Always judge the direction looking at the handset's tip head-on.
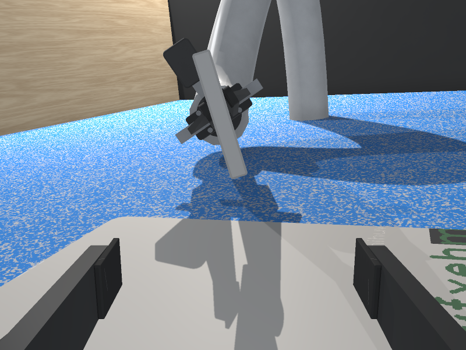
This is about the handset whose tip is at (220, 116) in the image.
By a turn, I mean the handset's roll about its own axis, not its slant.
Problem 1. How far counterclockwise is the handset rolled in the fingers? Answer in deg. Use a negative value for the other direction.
-17
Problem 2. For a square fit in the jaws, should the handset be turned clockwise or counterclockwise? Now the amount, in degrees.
counterclockwise, 17 deg
